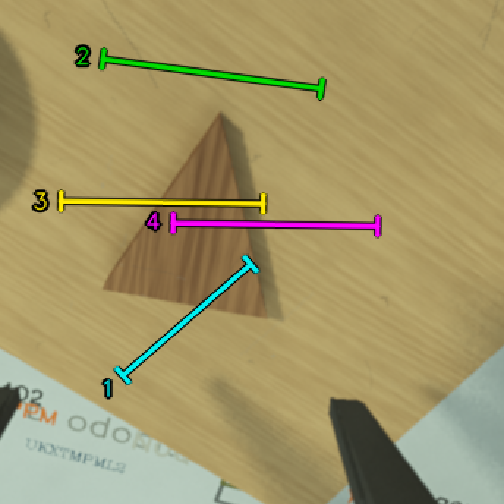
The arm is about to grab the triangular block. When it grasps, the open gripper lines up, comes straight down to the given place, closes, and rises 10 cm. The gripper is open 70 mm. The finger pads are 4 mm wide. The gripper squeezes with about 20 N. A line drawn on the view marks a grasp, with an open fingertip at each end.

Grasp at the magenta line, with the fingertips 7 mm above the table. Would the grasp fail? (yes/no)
yes
